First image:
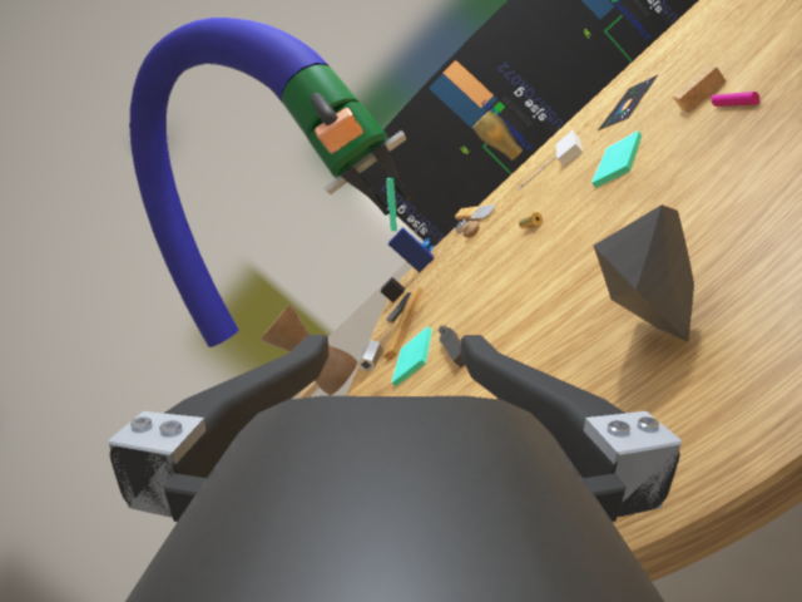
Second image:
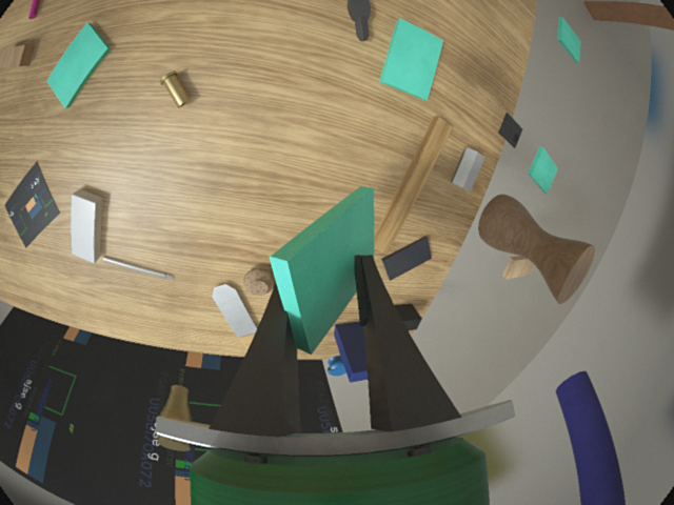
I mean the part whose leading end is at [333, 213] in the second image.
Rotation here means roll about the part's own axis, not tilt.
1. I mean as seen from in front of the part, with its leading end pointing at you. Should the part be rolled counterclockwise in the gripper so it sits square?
yes
